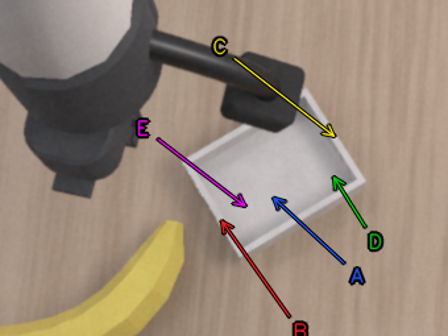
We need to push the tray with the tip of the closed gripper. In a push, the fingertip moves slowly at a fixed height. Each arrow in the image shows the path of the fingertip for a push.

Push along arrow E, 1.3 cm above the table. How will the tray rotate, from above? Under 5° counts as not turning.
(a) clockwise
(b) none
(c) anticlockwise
c
